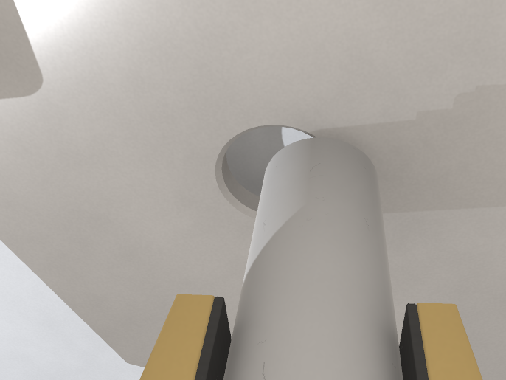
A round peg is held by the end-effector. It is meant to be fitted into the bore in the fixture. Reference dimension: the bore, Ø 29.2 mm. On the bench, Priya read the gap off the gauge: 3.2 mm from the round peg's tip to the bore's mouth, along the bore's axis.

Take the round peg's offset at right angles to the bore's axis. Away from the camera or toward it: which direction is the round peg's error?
Toward the camera.

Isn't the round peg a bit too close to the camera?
Yes

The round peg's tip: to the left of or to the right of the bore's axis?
Right

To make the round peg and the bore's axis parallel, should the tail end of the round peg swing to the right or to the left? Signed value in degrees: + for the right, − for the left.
0.0

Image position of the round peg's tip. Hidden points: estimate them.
[321, 184]

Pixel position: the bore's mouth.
[278, 177]

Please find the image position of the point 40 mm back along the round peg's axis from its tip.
[315, 339]

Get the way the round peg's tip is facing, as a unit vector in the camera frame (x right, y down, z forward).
[0.04, -0.51, 0.86]

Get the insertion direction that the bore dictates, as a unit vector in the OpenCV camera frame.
[0.04, -0.51, 0.86]

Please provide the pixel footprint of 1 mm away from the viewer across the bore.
3.1

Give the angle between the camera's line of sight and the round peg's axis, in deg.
40.7°

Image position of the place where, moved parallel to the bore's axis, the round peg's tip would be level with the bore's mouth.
[321, 175]

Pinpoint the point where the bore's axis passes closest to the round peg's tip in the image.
[276, 186]

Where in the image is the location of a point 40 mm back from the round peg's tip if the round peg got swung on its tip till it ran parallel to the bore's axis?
[315, 339]
